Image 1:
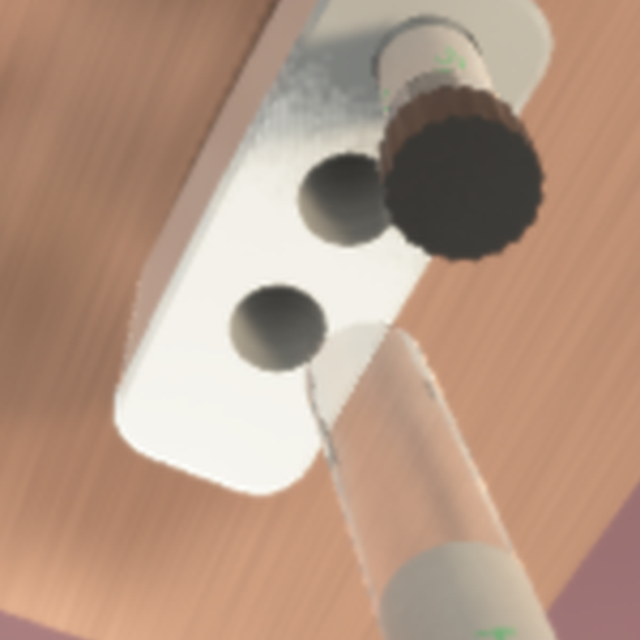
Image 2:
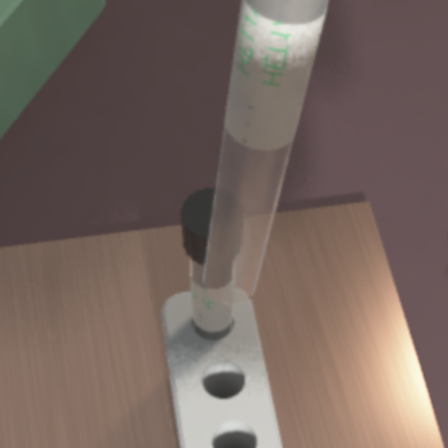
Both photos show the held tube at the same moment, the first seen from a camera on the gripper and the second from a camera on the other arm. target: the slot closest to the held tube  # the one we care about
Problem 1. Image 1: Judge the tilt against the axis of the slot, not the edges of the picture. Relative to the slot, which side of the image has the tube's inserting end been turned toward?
Left

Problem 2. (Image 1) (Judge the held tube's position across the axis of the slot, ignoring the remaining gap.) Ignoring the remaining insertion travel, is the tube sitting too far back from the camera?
Yes.
